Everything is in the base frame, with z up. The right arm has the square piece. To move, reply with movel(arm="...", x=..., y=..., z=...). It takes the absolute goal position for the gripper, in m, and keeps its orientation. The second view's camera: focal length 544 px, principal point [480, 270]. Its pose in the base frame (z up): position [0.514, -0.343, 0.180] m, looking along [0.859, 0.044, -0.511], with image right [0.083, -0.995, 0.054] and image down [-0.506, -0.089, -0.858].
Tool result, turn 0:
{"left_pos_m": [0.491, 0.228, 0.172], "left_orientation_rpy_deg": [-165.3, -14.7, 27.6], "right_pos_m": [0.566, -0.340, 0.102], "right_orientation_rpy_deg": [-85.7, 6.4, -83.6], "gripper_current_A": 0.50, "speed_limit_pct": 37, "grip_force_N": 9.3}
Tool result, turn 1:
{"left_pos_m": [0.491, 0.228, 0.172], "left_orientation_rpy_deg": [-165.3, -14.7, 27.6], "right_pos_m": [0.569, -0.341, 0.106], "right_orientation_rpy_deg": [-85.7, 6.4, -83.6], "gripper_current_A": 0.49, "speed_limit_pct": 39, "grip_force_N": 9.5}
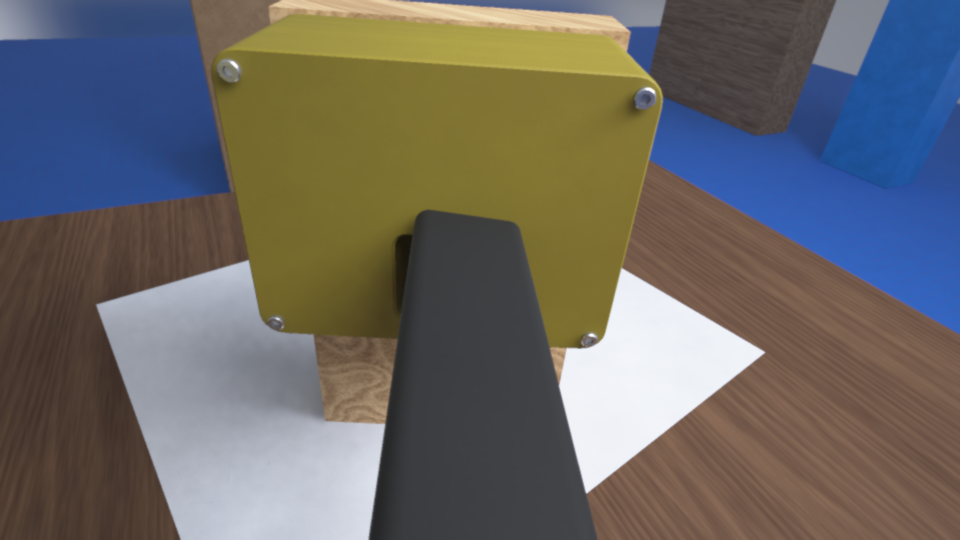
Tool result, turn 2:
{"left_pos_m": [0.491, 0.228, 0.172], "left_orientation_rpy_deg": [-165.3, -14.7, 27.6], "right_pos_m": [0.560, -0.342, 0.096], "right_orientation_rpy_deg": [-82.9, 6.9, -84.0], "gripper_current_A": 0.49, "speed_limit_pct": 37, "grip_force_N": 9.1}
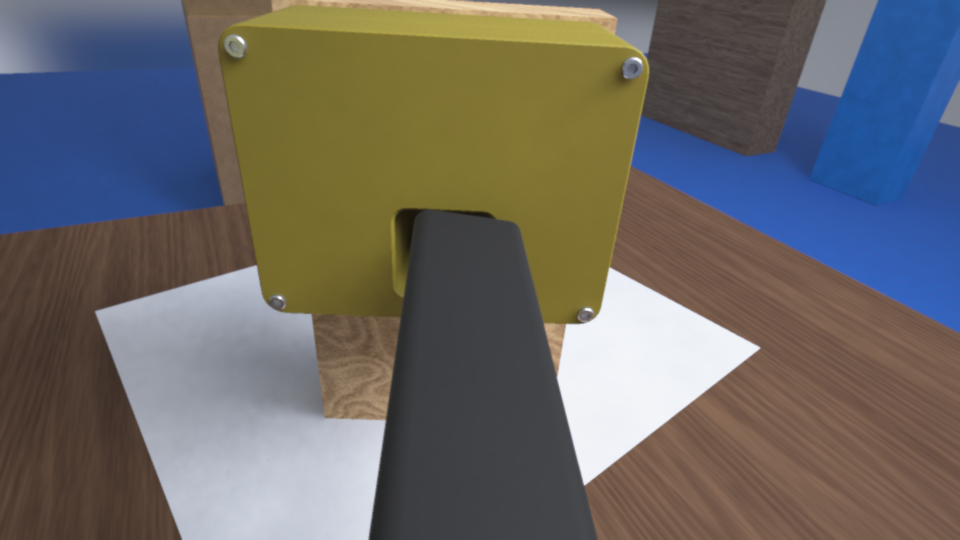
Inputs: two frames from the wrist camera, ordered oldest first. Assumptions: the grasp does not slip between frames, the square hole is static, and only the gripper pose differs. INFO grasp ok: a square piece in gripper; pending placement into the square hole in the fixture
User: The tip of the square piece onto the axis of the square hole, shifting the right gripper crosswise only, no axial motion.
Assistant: movel(arm="right", x=0.559, y=-0.336, z=0.092)
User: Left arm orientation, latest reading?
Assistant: [-165.3, -14.7, 27.6]
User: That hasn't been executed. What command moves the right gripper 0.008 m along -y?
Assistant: movel(arm="right", x=0.560, y=-0.350, z=0.096)
